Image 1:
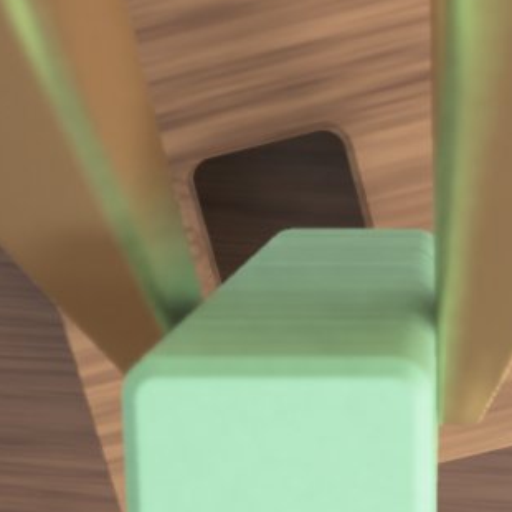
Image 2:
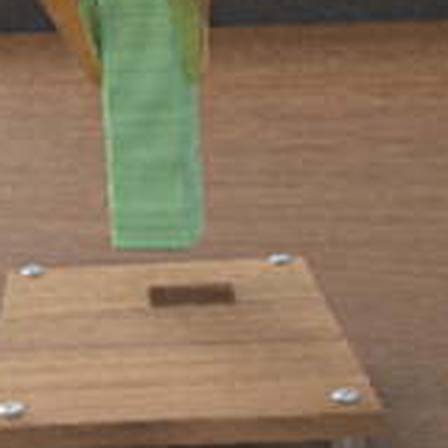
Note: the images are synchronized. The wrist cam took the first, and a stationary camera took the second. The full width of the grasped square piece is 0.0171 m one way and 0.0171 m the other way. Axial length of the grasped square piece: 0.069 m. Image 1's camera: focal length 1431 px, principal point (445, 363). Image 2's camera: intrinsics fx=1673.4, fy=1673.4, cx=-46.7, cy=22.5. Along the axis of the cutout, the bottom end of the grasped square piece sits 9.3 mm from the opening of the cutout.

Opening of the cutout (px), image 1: (281, 225)
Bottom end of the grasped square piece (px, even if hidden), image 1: (355, 311)
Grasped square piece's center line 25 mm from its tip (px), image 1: (337, 357)
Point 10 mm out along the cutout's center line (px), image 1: (269, 234)
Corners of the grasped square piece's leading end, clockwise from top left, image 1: (280, 237), (429, 237), (429, 383), (283, 383)
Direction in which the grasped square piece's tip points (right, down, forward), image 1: [0.00, -0.20, 0.98]
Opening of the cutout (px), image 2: (194, 295)
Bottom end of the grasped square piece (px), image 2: (159, 242)
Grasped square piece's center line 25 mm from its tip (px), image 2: (152, 128)
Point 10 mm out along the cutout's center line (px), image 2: (191, 248)
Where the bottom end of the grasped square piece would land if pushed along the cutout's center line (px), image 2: (161, 285)
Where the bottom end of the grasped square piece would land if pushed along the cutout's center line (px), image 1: (360, 297)
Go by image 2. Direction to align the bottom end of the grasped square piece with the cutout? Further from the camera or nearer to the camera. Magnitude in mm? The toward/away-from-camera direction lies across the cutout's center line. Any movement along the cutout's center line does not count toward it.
9.5 mm nearer
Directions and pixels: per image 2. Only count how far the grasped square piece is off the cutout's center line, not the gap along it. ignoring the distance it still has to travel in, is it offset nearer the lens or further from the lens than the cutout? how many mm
further from the lens, 9.5 mm
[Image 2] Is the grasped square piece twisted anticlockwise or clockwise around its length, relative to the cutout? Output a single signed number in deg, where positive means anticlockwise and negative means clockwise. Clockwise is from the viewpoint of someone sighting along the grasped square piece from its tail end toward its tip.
-14
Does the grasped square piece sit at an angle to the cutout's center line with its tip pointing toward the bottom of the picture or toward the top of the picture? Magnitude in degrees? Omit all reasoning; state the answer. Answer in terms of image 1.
0°
